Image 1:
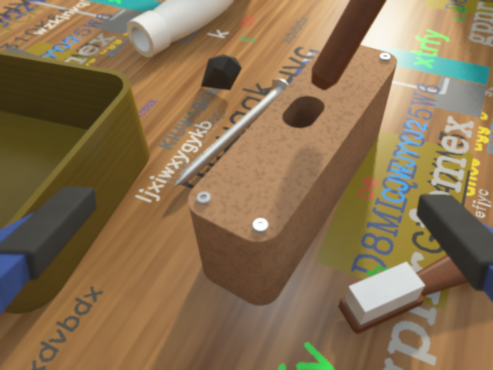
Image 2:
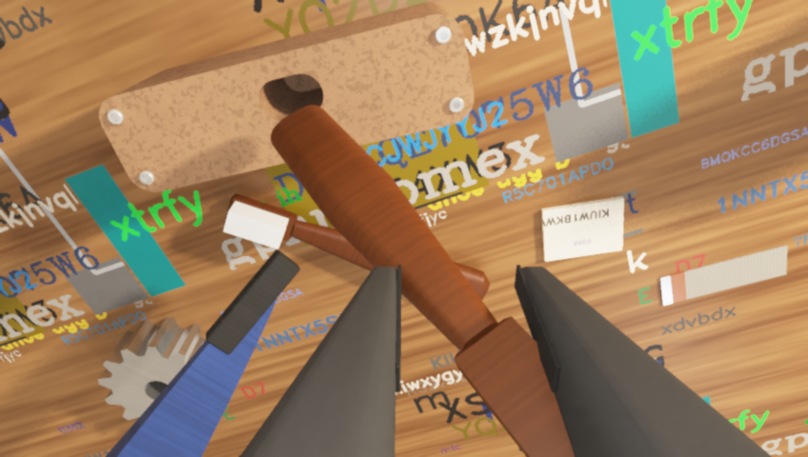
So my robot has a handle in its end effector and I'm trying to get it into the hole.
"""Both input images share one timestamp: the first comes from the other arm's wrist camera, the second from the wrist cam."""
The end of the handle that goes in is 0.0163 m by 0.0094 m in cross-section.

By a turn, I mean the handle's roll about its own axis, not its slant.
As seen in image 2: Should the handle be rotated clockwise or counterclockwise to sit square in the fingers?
Clockwise
